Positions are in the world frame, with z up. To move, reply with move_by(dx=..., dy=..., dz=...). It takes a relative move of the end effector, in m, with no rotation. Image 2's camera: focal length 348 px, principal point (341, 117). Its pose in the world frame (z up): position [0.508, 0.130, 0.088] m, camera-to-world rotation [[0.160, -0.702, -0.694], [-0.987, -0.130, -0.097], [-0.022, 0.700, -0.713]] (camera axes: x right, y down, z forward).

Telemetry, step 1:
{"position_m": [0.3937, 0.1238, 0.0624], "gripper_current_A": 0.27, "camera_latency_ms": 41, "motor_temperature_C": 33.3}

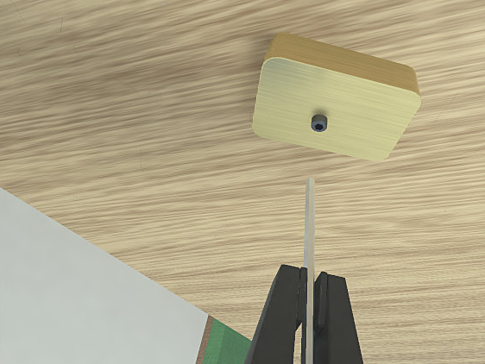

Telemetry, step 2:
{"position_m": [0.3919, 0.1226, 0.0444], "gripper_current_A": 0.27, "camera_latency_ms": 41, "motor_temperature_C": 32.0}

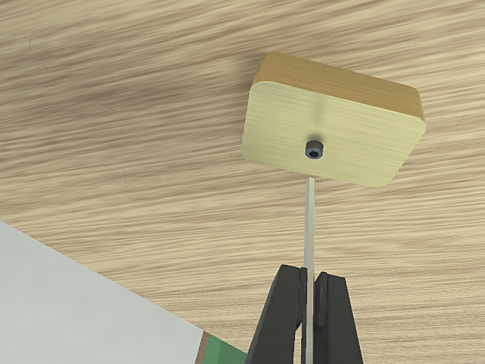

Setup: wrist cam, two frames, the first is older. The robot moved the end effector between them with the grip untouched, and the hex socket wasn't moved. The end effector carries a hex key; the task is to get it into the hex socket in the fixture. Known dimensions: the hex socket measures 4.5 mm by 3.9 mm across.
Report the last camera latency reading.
41 ms
